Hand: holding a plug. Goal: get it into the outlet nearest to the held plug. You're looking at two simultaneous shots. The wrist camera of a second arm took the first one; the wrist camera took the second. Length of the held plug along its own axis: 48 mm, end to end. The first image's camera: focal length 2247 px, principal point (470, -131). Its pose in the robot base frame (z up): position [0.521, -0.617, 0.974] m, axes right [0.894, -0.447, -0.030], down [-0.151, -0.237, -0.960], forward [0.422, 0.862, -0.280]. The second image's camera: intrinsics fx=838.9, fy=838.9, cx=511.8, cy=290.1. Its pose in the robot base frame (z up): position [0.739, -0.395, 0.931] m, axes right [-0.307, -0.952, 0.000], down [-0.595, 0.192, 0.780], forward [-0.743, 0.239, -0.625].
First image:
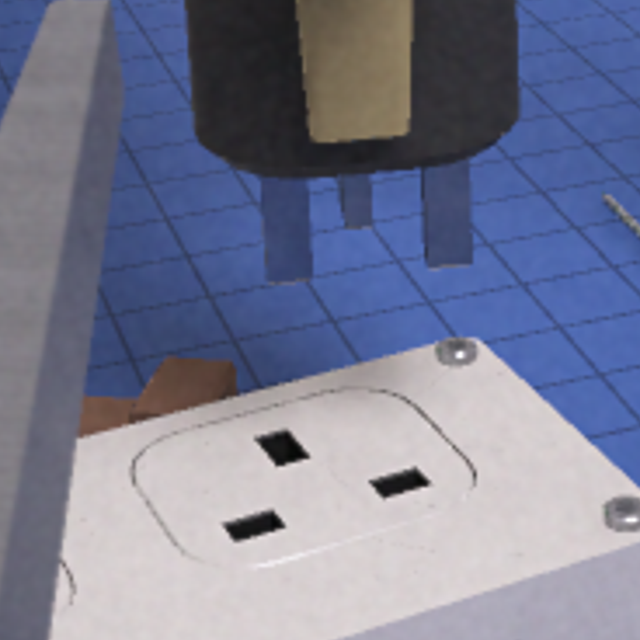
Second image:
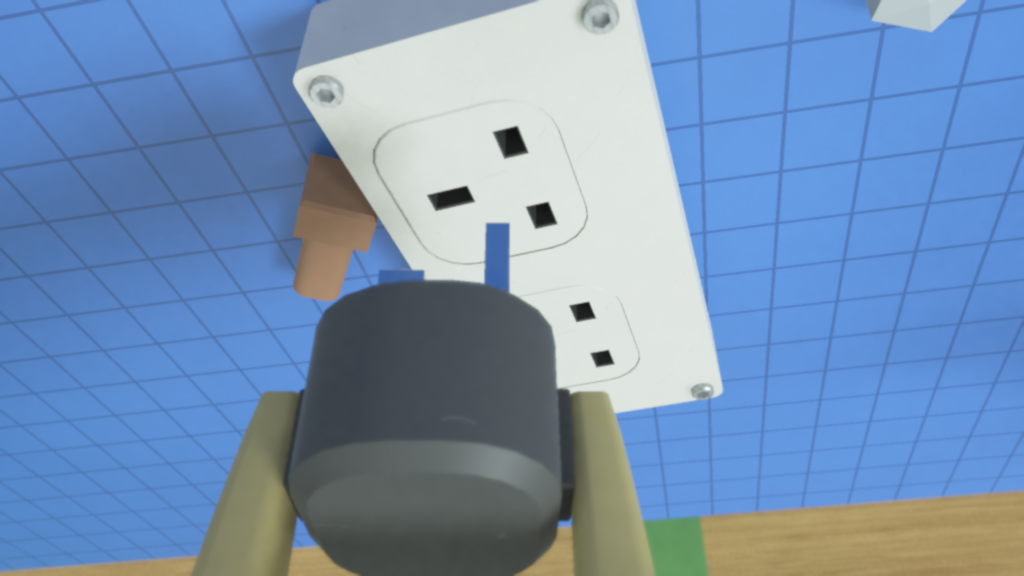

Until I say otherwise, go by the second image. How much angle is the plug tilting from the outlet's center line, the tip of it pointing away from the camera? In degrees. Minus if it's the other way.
0.0
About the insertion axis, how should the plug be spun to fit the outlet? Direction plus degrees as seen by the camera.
CCW 17.9°
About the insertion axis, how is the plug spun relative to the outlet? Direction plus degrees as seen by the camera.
CW 17.9°
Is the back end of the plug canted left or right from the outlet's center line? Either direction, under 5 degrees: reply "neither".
neither
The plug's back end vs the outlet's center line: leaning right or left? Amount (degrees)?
0.0 degrees
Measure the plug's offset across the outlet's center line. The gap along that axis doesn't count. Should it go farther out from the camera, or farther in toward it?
Farther out from the camera, 10 mm.
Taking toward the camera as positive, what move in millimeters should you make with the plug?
-10 mm
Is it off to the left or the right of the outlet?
left
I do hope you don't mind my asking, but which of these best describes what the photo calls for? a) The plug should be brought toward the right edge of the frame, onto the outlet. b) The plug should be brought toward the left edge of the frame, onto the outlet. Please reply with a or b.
a
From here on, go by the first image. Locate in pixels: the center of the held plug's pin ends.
(362, 240)
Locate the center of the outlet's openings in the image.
(301, 471)
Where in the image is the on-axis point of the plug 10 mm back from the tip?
(359, 175)
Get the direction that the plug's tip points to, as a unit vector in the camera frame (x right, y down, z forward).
[0.03, 0.96, 0.28]
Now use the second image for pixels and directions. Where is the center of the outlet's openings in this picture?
(484, 190)
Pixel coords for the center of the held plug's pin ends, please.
(445, 275)
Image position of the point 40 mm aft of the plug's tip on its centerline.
(432, 482)
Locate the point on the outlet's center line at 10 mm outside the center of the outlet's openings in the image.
(483, 225)
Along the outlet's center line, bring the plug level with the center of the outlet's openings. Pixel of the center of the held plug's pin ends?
(453, 152)
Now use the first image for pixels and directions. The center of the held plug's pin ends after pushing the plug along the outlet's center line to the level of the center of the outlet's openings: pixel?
(371, 442)
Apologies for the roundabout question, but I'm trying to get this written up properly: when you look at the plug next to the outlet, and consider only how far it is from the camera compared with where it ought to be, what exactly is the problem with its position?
It's too far from the camera
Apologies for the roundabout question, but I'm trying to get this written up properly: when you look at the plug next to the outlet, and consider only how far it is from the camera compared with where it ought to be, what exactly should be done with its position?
Move it closer to the camera
